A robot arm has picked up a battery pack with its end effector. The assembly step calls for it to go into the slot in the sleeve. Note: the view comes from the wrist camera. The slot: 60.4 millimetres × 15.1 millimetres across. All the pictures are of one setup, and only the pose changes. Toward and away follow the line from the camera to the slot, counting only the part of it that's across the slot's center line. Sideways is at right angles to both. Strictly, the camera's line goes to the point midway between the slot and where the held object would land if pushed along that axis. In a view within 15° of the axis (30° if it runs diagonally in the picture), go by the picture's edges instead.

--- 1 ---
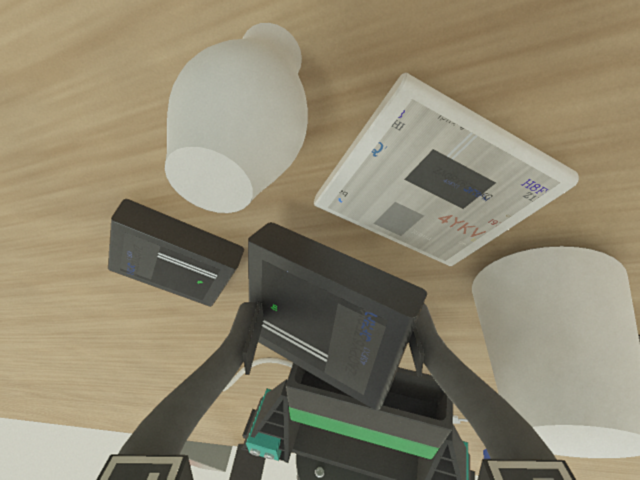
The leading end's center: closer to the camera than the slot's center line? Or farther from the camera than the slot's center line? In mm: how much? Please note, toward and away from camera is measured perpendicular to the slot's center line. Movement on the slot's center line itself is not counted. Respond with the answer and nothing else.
3.1 mm farther

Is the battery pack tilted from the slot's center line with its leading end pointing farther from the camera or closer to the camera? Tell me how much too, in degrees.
8.0 degrees closer

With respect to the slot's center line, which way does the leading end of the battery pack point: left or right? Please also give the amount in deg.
5.0 degrees left

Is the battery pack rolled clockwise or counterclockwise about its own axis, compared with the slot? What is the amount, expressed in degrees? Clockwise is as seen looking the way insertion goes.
15.3 degrees clockwise

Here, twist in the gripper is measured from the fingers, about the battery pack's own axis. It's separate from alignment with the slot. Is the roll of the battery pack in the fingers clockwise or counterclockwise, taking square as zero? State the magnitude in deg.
28.5 degrees clockwise

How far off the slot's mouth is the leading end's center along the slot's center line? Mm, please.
8.6 mm

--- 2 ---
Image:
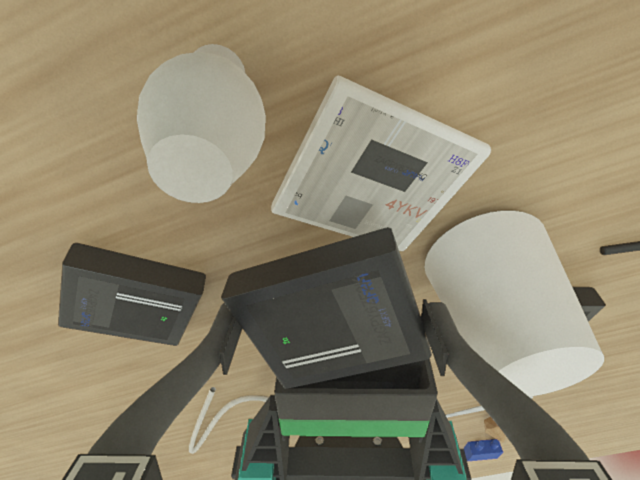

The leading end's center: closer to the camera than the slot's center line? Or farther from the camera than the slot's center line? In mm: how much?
2.8 mm closer

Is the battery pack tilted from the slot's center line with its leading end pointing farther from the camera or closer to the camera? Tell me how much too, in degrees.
2.8 degrees closer

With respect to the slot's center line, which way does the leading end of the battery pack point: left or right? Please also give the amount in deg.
20.2 degrees right

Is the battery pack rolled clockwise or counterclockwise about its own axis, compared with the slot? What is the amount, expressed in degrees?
0.0 degrees

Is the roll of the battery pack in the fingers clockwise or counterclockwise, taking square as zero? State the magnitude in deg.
0.8 degrees clockwise

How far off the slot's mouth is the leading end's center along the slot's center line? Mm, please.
12.9 mm

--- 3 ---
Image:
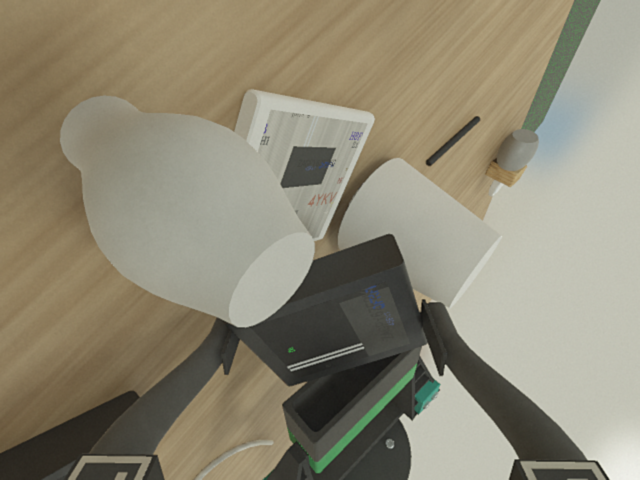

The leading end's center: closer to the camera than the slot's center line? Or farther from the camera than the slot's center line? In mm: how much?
2.5 mm farther

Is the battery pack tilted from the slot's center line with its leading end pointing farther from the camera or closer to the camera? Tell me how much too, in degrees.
5.2 degrees farther

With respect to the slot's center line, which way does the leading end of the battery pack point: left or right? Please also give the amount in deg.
17.6 degrees right

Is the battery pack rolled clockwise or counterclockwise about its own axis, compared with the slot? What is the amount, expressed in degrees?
33.9 degrees clockwise

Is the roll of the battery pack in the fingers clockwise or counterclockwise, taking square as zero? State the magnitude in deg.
9.7 degrees counterclockwise

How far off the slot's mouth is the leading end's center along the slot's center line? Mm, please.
9.4 mm

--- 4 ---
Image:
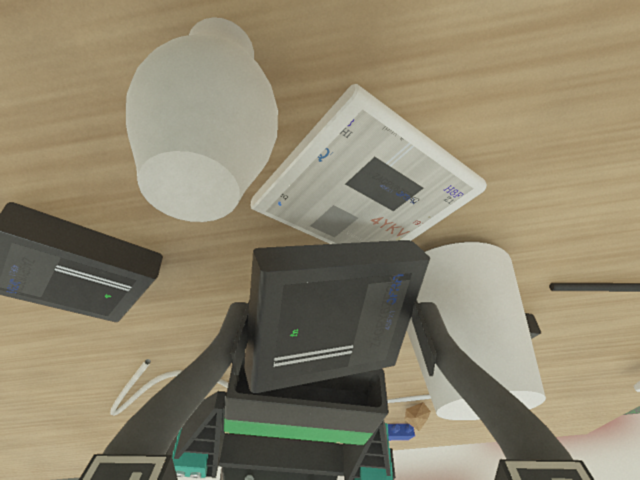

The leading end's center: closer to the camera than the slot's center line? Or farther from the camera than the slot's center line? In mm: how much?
1.4 mm farther

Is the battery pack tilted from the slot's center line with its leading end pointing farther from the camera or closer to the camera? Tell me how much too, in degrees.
14.1 degrees closer

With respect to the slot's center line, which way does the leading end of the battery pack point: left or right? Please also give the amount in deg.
7.5 degrees right

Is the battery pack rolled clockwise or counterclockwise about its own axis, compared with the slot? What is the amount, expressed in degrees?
18.7 degrees counterclockwise

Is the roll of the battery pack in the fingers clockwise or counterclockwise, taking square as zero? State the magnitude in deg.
21.8 degrees counterclockwise

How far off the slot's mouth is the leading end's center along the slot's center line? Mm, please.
14.3 mm

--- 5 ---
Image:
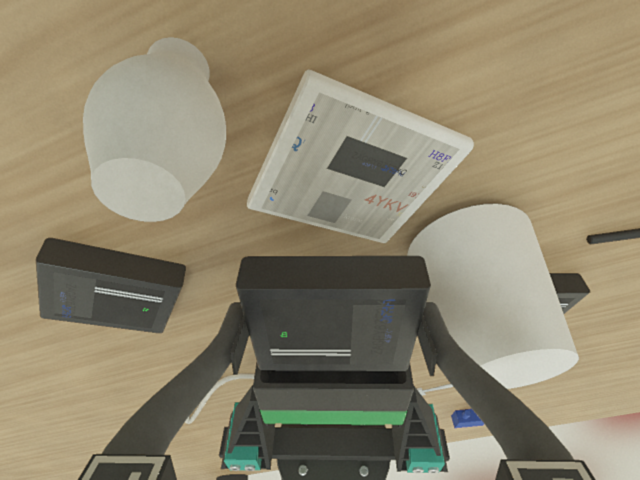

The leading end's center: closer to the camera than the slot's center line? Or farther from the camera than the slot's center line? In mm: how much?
0.0 mm

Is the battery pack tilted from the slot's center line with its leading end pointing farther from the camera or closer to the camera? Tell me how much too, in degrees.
0.0 degrees

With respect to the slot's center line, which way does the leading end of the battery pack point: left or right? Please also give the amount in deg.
0.0 degrees

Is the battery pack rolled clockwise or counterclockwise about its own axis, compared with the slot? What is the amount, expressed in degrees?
0.0 degrees

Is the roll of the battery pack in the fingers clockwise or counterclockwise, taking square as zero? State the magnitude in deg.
0.0 degrees

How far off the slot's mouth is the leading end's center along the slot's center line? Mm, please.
9.8 mm

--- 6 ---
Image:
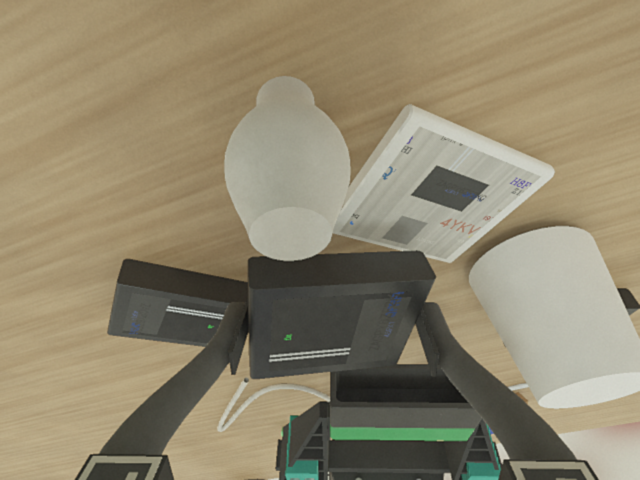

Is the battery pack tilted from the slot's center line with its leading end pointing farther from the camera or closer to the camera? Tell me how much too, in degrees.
4.4 degrees closer

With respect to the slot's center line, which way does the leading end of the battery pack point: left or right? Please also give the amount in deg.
7.3 degrees left

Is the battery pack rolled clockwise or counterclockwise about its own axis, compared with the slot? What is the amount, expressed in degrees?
11.1 degrees counterclockwise

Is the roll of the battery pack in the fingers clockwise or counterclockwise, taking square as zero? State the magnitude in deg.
11.3 degrees counterclockwise

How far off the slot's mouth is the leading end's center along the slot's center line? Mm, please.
20.4 mm

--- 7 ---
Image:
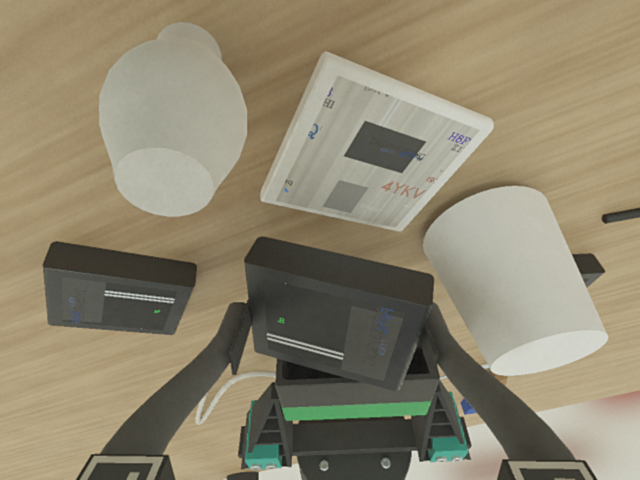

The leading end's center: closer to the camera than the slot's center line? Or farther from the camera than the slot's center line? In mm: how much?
1.5 mm closer

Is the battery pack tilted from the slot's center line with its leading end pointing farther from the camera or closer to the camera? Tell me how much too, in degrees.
3.6 degrees closer

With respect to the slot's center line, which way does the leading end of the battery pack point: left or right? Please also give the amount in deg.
5.6 degrees left

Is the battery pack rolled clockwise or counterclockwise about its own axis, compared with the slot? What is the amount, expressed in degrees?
16.8 degrees clockwise

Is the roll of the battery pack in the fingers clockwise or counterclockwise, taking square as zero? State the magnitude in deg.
14.2 degrees clockwise

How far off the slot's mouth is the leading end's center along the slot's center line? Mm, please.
5.3 mm
